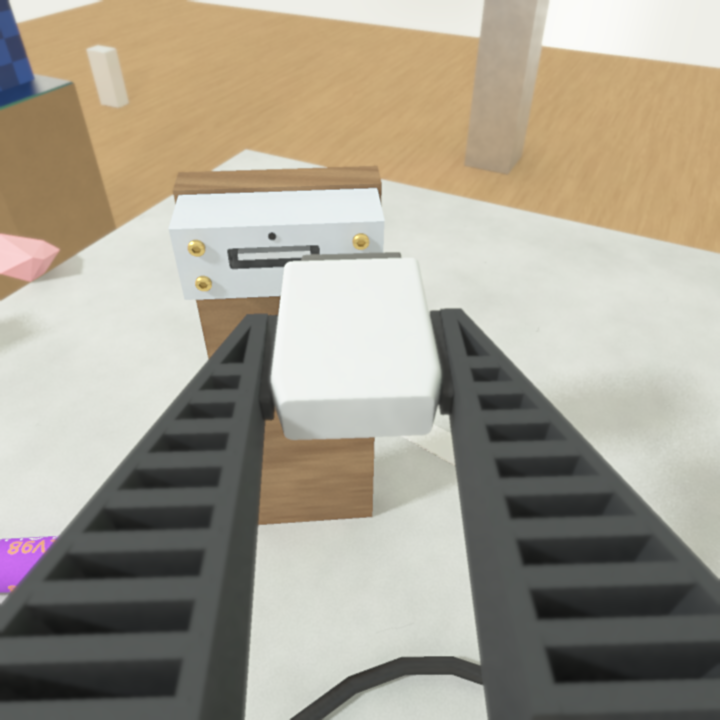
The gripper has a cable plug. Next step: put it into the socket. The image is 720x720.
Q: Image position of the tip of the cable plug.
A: [351, 263]

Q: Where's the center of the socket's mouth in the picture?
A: [274, 257]

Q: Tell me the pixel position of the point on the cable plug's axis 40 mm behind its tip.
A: [356, 388]

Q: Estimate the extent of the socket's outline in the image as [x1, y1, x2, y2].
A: [226, 244, 320, 269]

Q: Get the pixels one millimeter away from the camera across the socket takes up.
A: 3.7

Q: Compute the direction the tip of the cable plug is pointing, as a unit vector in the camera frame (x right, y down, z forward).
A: [-0.03, -0.64, 0.77]

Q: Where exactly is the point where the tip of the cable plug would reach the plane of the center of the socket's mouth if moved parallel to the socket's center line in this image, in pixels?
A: [347, 233]

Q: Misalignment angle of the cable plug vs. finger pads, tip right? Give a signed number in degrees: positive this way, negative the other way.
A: 0

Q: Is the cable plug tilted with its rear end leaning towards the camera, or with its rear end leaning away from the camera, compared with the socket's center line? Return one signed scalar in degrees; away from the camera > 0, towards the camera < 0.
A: -1

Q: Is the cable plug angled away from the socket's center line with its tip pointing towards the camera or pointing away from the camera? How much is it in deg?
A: Away, 1 degree

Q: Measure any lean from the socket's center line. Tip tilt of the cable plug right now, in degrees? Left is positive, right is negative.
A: -3°

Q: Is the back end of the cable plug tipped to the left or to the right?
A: left

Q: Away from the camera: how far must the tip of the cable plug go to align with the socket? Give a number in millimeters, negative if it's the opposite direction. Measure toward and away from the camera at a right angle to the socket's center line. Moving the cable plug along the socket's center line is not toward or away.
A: 5.8

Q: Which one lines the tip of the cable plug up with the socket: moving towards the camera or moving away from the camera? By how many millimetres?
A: Away, 5.8 mm

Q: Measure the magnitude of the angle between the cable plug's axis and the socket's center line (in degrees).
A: 3 degrees
